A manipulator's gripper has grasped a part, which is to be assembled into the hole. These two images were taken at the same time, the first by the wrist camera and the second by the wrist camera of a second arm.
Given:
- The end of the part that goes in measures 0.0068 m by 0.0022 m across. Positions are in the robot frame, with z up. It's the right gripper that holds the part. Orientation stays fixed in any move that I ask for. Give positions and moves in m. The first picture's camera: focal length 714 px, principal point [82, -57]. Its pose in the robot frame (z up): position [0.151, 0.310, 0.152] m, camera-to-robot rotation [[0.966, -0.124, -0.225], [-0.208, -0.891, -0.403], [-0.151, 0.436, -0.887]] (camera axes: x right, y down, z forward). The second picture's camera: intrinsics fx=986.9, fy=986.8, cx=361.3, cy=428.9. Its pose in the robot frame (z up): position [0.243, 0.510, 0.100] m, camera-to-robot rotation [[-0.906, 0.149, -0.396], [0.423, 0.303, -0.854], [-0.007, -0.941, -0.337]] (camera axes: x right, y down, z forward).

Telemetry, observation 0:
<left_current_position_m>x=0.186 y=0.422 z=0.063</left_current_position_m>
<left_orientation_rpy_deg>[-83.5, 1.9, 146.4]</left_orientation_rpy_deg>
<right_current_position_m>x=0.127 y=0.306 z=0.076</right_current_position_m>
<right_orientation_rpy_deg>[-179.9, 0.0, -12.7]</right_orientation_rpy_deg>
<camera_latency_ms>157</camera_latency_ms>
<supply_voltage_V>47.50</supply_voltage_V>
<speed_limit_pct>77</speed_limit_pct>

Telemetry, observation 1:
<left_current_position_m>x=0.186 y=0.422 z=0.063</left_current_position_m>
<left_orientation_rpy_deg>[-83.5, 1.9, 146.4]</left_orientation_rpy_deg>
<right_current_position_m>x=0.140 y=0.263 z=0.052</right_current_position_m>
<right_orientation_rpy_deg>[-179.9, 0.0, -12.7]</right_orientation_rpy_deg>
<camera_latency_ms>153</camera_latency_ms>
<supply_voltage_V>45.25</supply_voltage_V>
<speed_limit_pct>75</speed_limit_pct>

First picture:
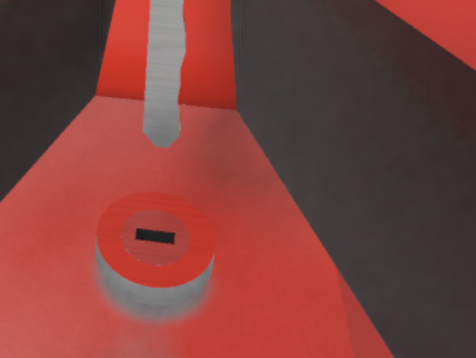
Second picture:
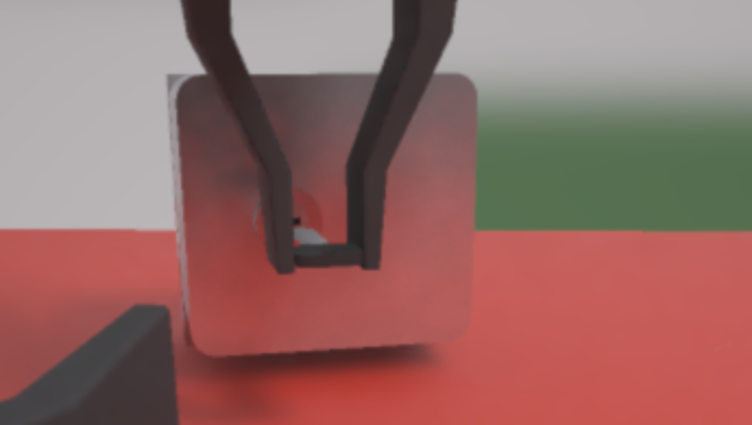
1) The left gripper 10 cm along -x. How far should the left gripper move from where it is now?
x=-0.100 y=0.000 z=0.000
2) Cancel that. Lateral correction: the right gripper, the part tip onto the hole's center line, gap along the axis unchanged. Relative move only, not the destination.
x=0.000 y=0.000 z=0.000
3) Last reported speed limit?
75%
